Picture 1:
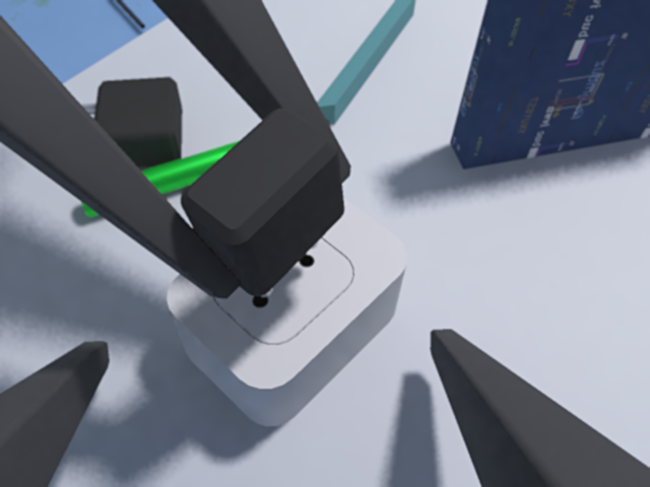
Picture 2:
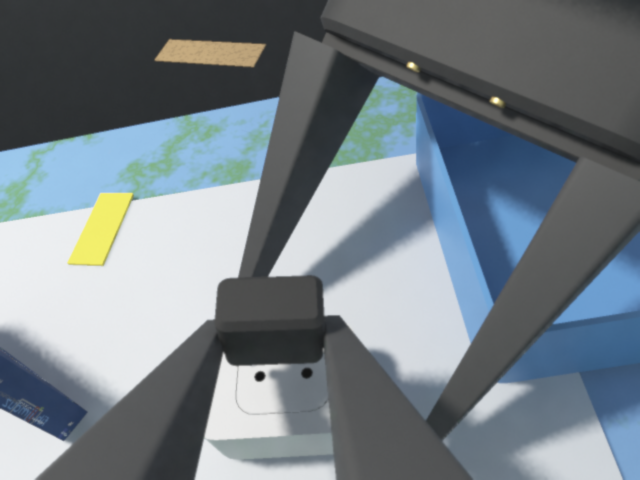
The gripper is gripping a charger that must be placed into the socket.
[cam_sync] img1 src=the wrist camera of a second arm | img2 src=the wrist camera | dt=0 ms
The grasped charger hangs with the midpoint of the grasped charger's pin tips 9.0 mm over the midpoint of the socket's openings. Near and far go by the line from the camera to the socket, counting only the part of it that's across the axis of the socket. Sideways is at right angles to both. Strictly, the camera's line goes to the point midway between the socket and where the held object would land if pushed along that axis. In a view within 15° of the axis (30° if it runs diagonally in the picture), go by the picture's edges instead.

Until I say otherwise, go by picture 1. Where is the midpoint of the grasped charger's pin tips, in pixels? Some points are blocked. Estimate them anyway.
[288, 266]

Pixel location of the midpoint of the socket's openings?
[284, 280]

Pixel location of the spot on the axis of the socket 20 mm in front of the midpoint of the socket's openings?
[281, 241]

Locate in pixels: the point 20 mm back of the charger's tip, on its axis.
[278, 231]

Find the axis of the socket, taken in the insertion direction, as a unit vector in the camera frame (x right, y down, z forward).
[-0.02, 0.57, 0.82]

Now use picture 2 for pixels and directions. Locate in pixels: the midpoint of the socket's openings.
[283, 374]

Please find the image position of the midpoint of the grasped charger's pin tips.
[277, 361]

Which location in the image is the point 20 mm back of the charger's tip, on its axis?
[274, 338]

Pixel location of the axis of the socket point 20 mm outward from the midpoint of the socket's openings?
[272, 354]

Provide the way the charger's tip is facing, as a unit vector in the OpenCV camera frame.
[-0.01, 0.59, 0.80]

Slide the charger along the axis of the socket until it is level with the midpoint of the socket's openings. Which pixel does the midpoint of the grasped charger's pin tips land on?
[282, 370]

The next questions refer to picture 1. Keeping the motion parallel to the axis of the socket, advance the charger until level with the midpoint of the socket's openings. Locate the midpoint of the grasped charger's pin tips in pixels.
[289, 283]

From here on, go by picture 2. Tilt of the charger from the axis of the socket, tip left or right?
left

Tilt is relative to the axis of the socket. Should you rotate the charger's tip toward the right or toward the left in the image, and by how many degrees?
Toward the right, 8°

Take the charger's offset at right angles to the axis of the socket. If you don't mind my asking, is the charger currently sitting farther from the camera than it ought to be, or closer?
farther

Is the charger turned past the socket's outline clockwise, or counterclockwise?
counterclockwise

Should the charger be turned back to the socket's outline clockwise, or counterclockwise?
clockwise

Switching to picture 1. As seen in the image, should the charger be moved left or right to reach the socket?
Left
